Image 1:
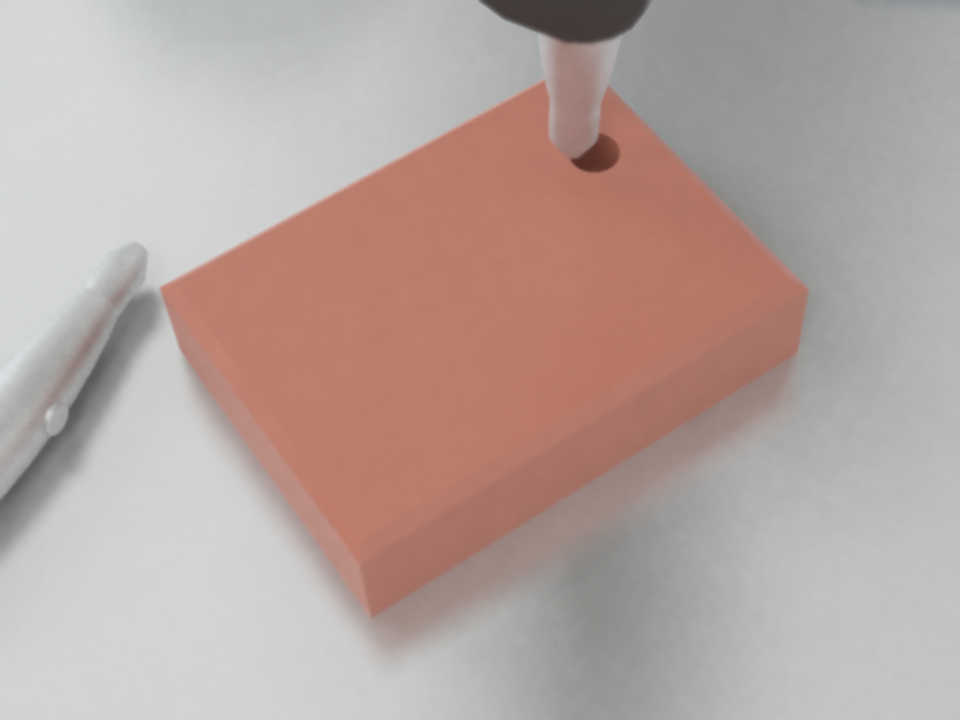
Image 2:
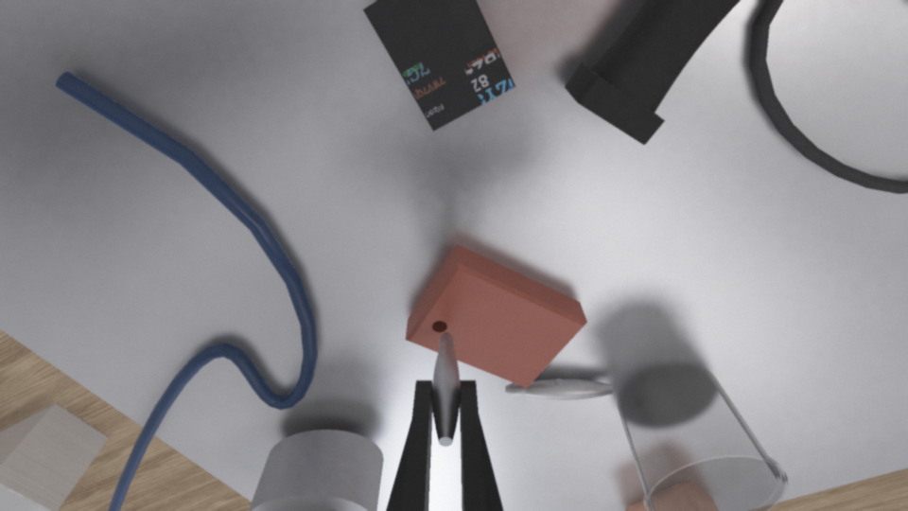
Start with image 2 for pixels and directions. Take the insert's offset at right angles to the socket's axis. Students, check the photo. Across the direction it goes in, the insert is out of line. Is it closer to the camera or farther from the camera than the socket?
Farther

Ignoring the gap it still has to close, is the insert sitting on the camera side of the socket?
No

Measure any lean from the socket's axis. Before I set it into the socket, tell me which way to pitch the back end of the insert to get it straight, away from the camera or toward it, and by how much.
Away from the camera by 3°

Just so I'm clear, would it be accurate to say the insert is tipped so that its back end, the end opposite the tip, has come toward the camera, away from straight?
Yes

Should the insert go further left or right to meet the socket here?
left

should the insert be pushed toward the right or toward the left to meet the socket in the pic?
toward the left

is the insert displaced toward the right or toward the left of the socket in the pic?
toward the right
